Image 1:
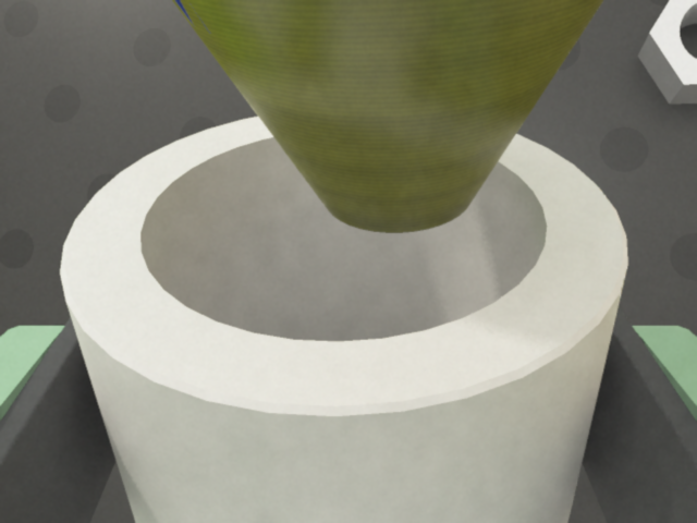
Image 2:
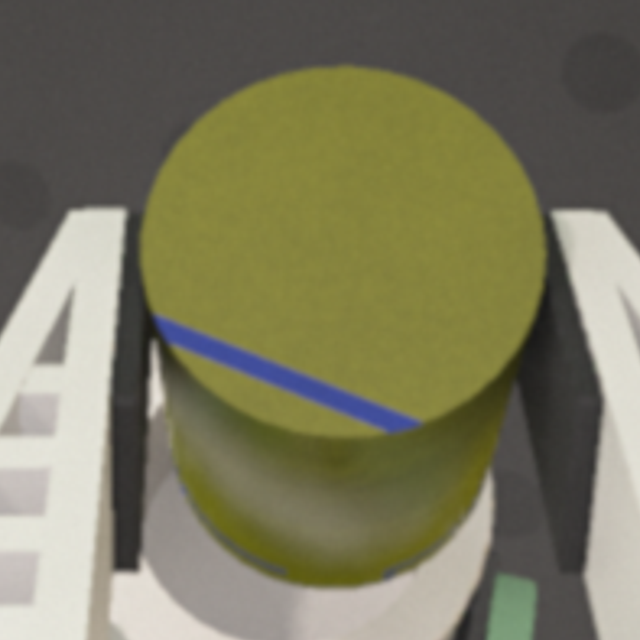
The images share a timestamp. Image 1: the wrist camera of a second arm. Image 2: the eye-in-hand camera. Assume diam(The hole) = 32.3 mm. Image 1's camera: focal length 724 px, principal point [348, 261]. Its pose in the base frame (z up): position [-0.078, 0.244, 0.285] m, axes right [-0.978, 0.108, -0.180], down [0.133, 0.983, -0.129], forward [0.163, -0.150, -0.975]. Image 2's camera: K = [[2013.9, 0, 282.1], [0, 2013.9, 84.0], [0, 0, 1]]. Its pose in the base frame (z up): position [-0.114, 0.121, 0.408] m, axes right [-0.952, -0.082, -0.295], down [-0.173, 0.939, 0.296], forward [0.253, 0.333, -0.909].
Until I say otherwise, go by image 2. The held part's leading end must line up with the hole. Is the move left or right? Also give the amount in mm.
5 mm left

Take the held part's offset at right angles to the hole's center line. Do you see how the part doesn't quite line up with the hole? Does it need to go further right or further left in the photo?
It needs to go further left.

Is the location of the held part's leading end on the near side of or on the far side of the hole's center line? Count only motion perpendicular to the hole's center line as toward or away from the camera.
Far side

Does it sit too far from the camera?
Yes.

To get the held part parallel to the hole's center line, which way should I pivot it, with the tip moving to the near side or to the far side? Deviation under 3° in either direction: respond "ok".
ok

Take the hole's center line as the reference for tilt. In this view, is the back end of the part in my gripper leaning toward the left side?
Yes

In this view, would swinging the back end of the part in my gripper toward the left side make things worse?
Yes

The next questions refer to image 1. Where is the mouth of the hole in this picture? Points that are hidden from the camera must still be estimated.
[342, 210]

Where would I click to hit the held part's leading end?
[397, 194]

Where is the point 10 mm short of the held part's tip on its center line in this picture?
[394, 76]

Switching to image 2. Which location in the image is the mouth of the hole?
[283, 490]

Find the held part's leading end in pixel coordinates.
[328, 487]

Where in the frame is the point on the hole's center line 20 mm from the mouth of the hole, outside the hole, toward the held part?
[289, 433]

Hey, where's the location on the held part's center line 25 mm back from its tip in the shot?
[333, 407]

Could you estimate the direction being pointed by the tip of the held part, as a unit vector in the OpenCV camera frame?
[0.00, 0.48, 0.88]

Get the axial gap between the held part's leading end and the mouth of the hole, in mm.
1

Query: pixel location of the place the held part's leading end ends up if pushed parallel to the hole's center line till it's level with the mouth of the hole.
[327, 489]

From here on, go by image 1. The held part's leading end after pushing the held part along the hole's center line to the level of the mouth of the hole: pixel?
[397, 202]
